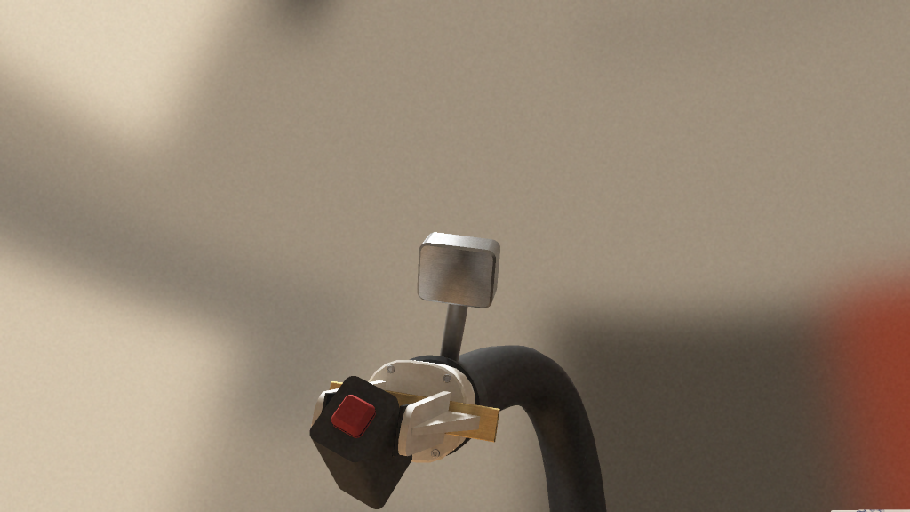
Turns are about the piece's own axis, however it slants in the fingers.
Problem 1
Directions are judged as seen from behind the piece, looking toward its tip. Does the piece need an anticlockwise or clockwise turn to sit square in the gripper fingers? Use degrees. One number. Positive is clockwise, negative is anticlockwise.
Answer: 19
